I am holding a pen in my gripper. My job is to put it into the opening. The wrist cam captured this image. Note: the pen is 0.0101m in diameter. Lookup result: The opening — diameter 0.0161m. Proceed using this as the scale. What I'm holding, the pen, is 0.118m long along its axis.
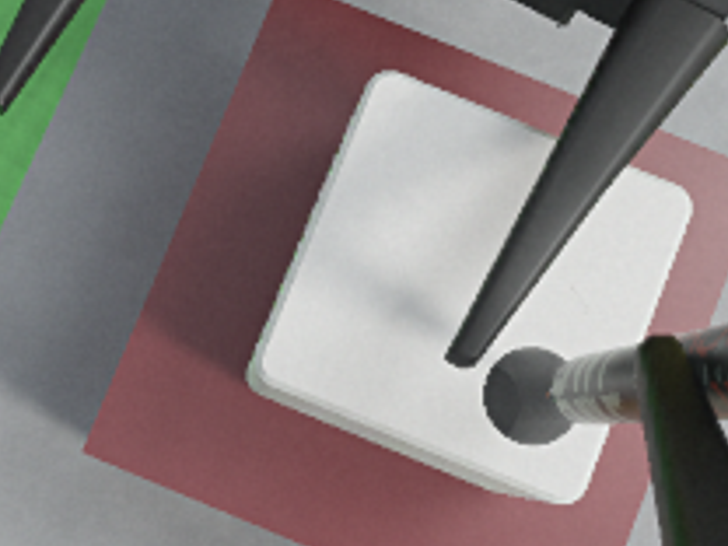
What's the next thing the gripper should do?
It's lined up and straight, so guide it straight in.

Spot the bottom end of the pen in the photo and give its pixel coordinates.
x=550, y=394

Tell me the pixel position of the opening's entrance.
x=532, y=396

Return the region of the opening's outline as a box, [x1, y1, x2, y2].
[482, 346, 581, 445]

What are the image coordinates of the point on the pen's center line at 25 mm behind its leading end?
x=594, y=389

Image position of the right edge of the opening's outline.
x=581, y=396

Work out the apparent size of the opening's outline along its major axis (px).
101 px

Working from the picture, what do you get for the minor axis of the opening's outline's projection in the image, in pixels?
97 px

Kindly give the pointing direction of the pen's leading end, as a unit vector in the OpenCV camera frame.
[0.00, 0.10, 0.99]

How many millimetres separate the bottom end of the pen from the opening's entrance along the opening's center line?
Unclear from nearly end-on: probably 0 to 10 mm. A side view would settle it.

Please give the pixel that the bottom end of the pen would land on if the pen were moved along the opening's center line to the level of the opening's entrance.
x=544, y=395
